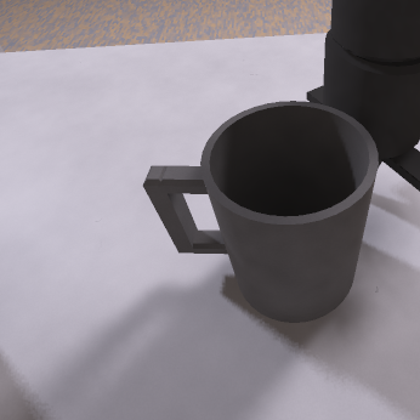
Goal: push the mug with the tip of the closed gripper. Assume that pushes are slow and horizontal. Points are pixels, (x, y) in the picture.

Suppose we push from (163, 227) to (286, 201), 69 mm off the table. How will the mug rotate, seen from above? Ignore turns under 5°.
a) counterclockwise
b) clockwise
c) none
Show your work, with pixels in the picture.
In the picture, it goes mostly right.
The center of mass is at (280, 225). Projected to the push's height, it's at (276, 185).
The push's line passes below the center of mass.
Pushing right, below the center of mass, turns it counterclockwise.
Answer: a
